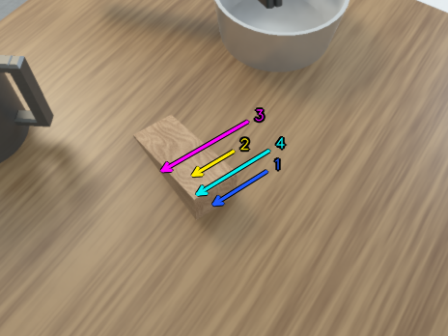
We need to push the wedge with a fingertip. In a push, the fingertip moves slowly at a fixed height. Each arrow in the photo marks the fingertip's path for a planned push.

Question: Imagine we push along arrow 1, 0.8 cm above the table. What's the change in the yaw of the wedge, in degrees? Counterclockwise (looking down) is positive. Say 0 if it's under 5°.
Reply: -23
